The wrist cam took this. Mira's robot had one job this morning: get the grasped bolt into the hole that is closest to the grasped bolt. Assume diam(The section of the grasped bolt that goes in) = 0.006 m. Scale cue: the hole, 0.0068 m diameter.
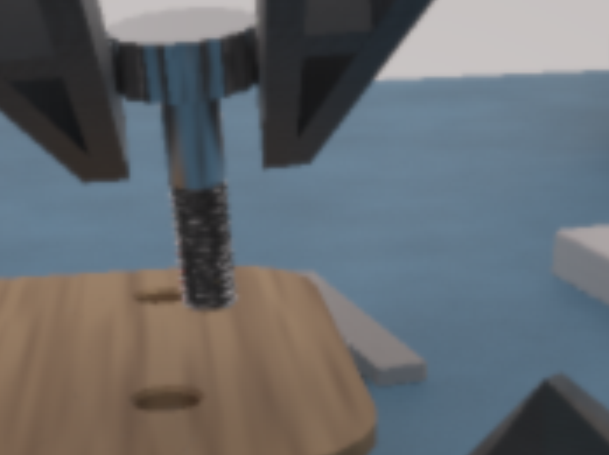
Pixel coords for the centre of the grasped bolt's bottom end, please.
(209, 301)

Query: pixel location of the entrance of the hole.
(167, 398)

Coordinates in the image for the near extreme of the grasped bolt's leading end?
(210, 312)

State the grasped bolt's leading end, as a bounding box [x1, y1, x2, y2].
[182, 290, 236, 313]

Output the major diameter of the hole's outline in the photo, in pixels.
65

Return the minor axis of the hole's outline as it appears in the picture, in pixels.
22

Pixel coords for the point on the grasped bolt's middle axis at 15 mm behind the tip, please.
(195, 153)

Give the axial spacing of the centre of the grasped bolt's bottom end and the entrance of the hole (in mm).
7.7

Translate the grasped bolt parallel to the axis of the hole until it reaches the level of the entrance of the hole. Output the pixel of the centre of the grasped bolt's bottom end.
(213, 372)

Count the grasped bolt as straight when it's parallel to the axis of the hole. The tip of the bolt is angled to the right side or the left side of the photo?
It is angled to the right side.

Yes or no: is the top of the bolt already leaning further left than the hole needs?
yes

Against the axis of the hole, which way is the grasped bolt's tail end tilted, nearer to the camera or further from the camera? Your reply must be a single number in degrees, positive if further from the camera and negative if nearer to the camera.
-7

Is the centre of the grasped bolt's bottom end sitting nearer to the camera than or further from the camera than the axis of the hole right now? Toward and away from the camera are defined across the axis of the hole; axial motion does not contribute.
further

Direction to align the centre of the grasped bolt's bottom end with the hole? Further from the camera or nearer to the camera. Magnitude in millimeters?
7.3 mm nearer

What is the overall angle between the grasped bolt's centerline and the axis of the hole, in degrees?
8
